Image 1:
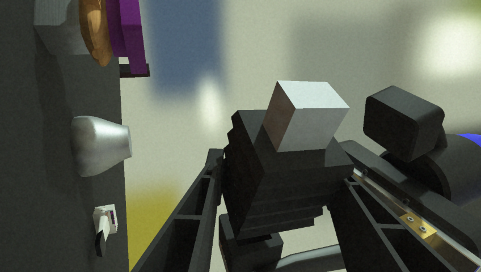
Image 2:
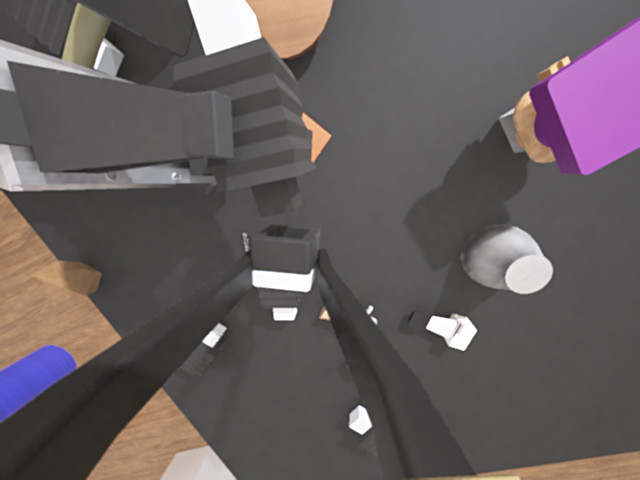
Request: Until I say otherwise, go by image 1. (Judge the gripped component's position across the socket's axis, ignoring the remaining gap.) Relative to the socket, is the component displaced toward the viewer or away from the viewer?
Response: Toward the viewer
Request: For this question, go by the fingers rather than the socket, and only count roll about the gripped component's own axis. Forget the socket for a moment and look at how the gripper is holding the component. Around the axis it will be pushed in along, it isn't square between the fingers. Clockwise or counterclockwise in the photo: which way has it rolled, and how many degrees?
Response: counterclockwise, 19 degrees
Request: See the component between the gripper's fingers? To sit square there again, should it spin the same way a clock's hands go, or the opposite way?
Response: It should spin the same way as a clock's hands, by 19°.
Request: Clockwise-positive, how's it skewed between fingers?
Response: -19°
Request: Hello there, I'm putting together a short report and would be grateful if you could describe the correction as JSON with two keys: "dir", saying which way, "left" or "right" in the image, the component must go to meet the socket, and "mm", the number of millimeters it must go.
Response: {"dir": "left", "mm": 2.6}
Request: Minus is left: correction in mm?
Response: -2.6 mm
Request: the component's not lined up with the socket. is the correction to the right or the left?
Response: to the left
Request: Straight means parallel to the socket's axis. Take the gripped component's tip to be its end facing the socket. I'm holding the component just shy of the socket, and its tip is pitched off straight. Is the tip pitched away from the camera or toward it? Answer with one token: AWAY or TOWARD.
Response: AWAY
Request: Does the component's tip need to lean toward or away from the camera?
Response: It needs to lean toward the camera.
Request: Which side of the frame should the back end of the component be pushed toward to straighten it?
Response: Left
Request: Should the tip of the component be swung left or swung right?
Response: It should be swung right.
